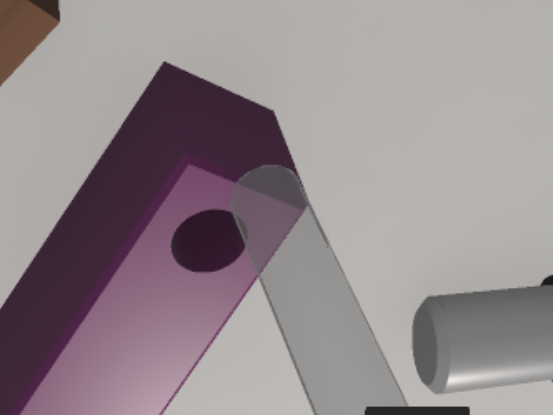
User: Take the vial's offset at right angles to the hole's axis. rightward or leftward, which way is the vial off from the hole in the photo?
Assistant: rightward
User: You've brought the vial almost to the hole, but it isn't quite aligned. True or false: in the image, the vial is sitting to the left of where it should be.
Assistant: False
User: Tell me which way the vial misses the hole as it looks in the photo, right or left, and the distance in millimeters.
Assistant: Right, 10.1 millimeters
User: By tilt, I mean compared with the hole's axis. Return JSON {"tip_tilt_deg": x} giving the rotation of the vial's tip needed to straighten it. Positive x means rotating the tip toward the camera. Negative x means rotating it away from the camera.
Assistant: {"tip_tilt_deg": -10}
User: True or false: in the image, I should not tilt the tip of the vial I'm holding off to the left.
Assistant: True
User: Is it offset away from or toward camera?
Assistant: Toward
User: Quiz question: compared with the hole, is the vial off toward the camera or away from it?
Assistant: Toward it
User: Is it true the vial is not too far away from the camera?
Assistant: Yes
